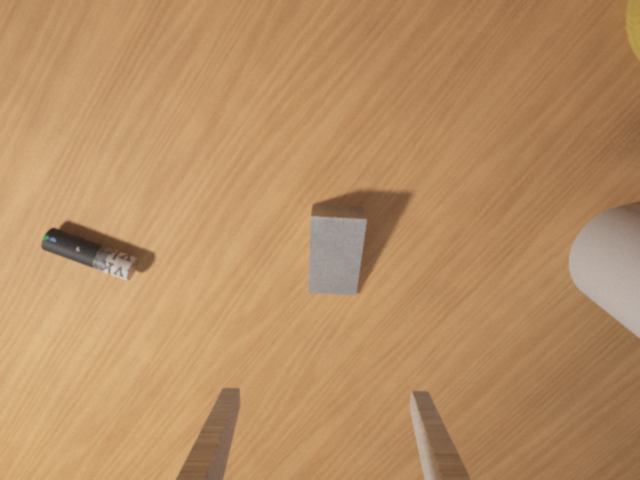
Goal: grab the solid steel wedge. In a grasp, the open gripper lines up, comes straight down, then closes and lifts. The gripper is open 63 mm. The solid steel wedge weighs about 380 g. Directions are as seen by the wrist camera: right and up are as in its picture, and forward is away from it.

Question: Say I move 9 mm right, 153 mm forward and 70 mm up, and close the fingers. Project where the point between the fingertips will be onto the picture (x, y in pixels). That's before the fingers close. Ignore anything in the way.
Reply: (334, 223)

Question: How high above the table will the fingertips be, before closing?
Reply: 15 mm

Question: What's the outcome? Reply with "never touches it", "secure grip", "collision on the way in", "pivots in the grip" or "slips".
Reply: secure grip
